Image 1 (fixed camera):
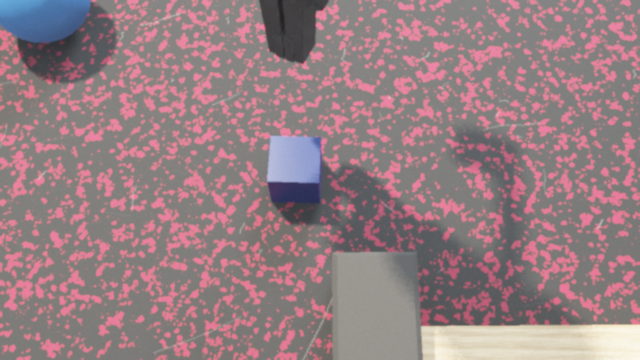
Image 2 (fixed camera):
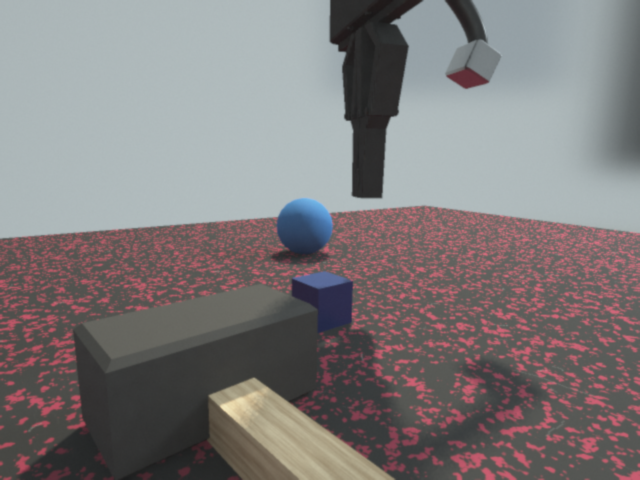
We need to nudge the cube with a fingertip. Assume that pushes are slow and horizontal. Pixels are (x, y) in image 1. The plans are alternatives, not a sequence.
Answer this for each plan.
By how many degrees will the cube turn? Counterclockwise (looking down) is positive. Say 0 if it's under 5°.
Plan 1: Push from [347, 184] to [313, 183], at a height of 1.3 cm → -24
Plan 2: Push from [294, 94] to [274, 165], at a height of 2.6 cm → 35
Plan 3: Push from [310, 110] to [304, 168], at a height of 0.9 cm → -28
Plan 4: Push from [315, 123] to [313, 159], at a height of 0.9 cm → -27
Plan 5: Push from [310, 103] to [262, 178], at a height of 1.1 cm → 52
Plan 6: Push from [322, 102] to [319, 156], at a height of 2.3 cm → -37
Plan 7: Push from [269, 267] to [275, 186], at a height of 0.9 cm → -32
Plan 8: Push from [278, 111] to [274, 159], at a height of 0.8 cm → 26
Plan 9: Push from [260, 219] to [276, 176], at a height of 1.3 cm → -35
